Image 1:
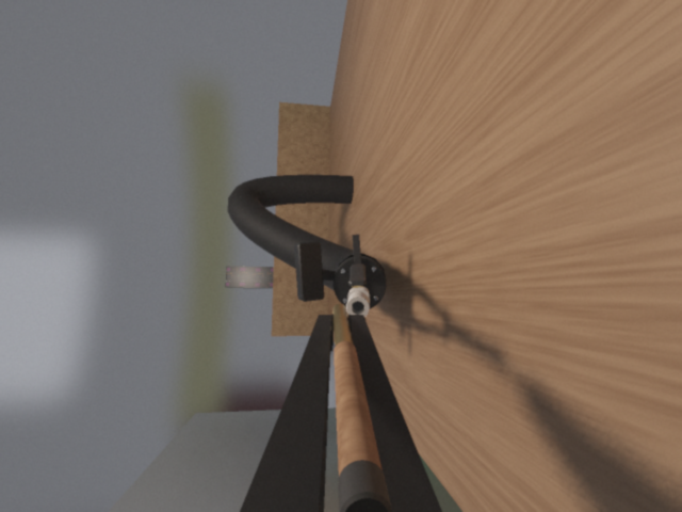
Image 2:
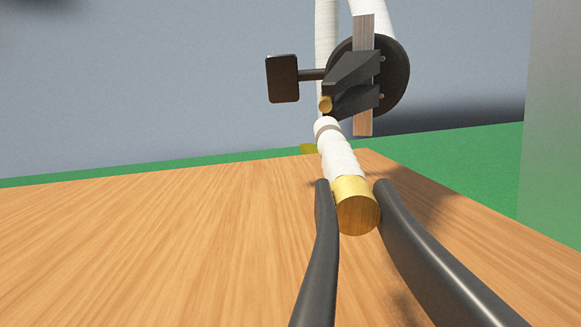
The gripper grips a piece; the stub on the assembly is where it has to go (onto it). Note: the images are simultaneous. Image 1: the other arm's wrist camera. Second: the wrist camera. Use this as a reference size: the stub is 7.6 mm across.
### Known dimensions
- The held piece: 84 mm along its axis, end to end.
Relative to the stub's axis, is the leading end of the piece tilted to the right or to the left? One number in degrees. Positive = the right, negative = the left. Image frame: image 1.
-4
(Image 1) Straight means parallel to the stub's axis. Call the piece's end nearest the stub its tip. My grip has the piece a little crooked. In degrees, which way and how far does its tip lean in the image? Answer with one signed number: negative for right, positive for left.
4°
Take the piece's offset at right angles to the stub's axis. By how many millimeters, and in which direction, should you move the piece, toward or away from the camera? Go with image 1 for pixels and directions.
2.8 mm toward the camera
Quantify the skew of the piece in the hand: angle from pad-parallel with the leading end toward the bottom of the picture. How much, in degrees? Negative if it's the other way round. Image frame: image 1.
0
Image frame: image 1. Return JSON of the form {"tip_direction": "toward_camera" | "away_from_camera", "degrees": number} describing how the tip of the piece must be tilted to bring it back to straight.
{"tip_direction": "away_from_camera", "degrees": 8}
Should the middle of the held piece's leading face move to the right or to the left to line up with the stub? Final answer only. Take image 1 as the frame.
left
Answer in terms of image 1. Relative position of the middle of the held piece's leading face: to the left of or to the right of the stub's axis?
right
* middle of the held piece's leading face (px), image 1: (357, 307)
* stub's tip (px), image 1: (339, 309)
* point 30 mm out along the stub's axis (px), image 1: (338, 297)
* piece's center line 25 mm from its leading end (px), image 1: (358, 302)
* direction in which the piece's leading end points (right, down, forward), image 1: [-0.07, -0.01, -1.00]
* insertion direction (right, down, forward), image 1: [0.04, 0.10, -0.99]
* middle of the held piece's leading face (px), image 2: (326, 128)
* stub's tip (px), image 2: (325, 106)
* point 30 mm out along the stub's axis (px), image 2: (324, 116)
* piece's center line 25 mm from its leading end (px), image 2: (331, 144)
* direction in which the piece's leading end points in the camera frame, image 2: [0.00, -0.42, 0.91]
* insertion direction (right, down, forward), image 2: [0.12, -0.32, 0.94]
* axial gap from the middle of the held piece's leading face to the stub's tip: 4.7 mm
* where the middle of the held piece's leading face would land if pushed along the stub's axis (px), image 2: (326, 126)
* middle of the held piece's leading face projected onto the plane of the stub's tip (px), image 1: (358, 309)
